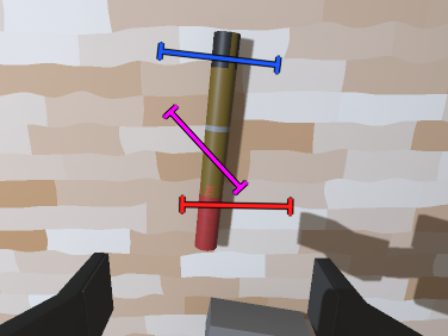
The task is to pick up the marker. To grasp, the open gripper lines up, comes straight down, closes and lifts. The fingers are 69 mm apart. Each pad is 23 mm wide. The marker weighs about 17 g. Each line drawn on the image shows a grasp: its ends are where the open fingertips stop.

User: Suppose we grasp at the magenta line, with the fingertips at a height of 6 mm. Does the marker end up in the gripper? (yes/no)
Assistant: yes
